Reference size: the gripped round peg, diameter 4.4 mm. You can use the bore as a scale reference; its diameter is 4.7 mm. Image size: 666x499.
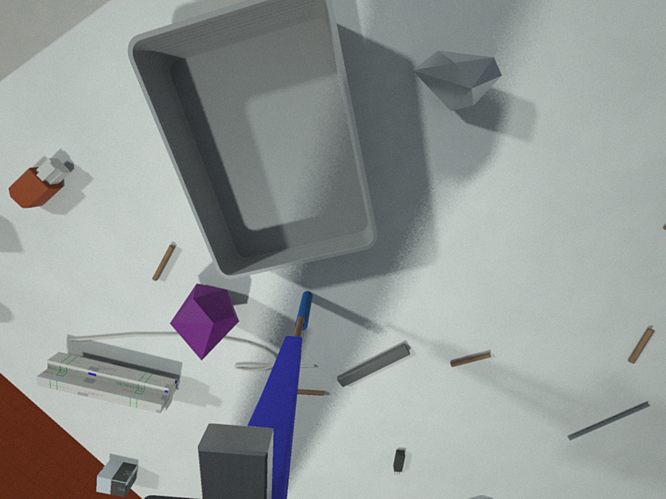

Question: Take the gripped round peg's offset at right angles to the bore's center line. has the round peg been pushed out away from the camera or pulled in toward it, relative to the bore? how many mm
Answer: pulled in toward the camera, 8 mm
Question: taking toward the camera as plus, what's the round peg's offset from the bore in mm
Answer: +8 mm
